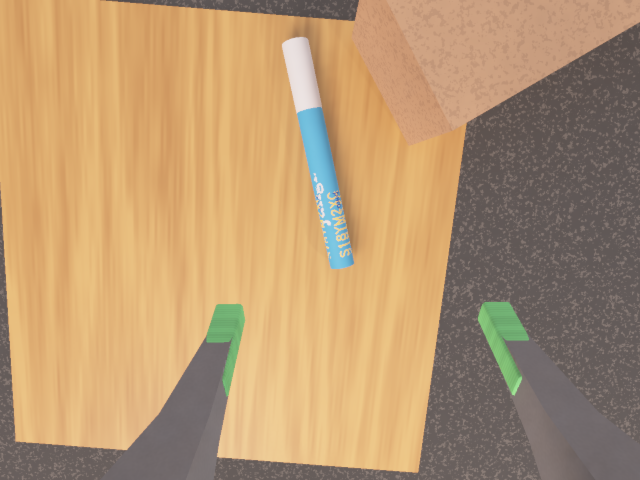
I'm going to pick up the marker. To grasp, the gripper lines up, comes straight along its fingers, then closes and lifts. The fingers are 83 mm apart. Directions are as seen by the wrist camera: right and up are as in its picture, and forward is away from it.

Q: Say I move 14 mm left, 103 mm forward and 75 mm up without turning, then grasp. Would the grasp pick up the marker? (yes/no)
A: yes

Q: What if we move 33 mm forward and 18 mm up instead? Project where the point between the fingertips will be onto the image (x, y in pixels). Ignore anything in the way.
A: (353, 255)

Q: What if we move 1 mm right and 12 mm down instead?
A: (363, 346)

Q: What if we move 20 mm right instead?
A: (419, 311)

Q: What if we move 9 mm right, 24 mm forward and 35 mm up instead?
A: (377, 216)
